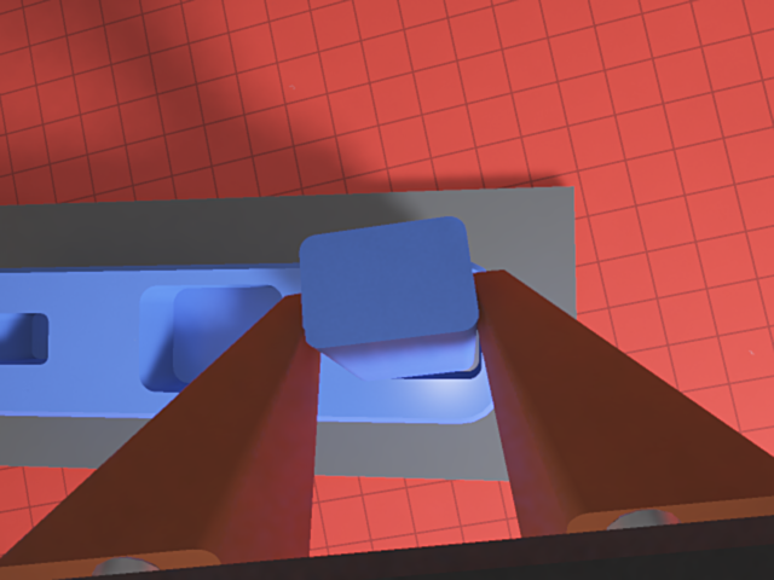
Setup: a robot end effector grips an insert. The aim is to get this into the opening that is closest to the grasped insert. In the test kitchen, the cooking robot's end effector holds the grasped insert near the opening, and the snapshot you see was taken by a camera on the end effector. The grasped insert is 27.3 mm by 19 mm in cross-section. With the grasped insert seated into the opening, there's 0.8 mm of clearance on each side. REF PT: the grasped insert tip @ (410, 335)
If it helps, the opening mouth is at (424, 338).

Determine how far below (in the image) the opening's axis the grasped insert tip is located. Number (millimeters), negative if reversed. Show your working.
Tip at (410, 335), opening at (424, 338)
Gap along the axis ≈ 13.2 mm
Pushed straight in, it lands at (414, 332)
Its miss has a component of 6.3 px toward the top of the picture
Scale that way ≈ 3.92 px/mm
Offset = 6.3 / 3.92 = 1.6 mm
So: -1.6
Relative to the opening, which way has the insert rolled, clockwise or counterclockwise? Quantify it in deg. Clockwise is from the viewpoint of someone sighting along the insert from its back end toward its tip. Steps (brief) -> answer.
Across its tip, its midline runs from (352, 342) to (469, 327)
Matched to the opening, that would run from (352, 335) to (470, 334)
So it's rolled about 7° counterclockwise
So: Counterclockwise, 7°
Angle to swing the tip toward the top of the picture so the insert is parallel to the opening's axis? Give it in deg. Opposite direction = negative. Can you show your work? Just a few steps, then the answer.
Tip at (410, 335)
30 mm back along its center line: (395, 302)
If it were straight, that would be at (397, 343)
The difference has a component of 41.4 px toward the top of the picture
At about 5.59 px/mm, that's 41.4 / 5.59 = 7.4 mm
Its back end leans asin(7.4 / 30) = 14° that way, so its tip points toward the bottom of the picture
So: 14
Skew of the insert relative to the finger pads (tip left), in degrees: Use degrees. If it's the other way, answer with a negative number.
-2
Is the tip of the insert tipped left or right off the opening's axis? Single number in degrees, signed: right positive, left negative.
1
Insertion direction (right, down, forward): [0.12, 0.03, 0.99]
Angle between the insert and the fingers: 49°
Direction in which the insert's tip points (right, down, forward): [0.13, 0.28, 0.95]
